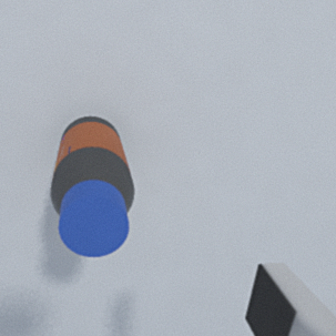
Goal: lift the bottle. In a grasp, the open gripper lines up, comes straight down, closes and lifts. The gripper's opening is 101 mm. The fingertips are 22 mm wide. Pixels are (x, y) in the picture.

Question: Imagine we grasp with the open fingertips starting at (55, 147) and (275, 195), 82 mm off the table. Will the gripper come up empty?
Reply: Yes
